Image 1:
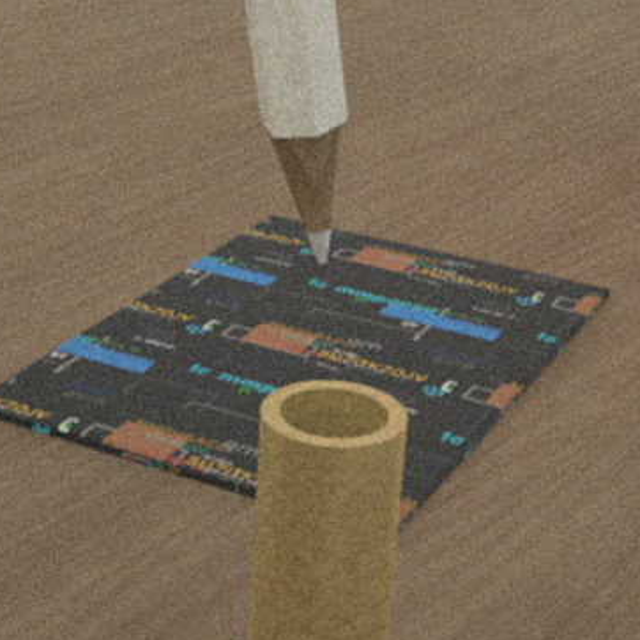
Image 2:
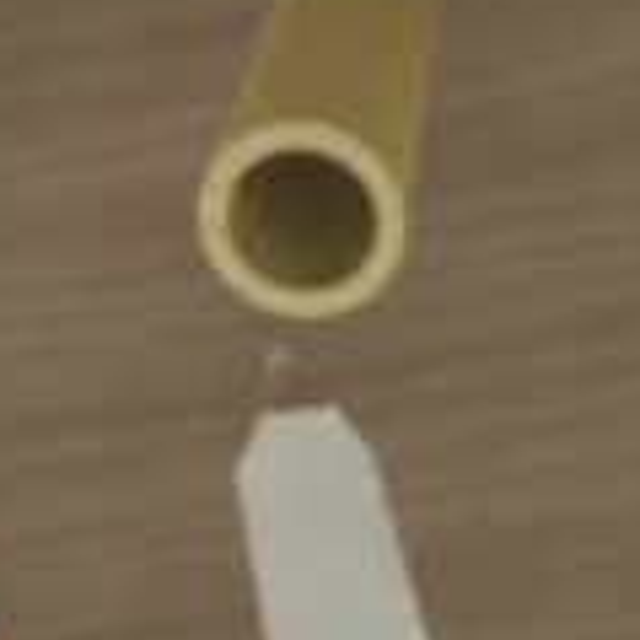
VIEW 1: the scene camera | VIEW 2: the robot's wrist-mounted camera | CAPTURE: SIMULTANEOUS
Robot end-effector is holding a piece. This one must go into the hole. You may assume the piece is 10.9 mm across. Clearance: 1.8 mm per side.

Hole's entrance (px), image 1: (334, 412)
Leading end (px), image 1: (322, 261)
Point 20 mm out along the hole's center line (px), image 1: (344, 272)
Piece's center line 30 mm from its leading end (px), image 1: (294, 42)
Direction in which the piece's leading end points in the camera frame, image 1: [0.14, 0.85, 0.51]
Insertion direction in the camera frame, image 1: [-0.03, 0.91, 0.41]
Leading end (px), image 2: (278, 352)
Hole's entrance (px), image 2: (302, 221)
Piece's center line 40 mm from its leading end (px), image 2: (336, 596)
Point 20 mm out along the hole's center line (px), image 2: (279, 307)
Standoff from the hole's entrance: 20 mm
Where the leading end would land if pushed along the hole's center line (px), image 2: (300, 264)
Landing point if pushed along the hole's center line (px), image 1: (313, 400)
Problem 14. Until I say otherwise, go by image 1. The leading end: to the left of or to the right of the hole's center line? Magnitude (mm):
Left, 3 mm
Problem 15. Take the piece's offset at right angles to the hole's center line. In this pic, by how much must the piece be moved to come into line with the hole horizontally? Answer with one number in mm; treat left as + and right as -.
-3 mm
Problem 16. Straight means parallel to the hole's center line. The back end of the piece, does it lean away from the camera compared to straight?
No
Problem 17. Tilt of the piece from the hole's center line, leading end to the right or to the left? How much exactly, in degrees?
Right, 10°
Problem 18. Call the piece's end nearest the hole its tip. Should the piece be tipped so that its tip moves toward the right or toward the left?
Its tip should move toward the left.
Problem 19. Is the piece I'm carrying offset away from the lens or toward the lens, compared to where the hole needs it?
It's offset away from the lens.
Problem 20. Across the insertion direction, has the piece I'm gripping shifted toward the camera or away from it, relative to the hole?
It has shifted away from the camera.
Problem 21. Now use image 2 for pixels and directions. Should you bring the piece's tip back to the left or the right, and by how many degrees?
The right, 12°
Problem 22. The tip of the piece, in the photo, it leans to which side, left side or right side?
left
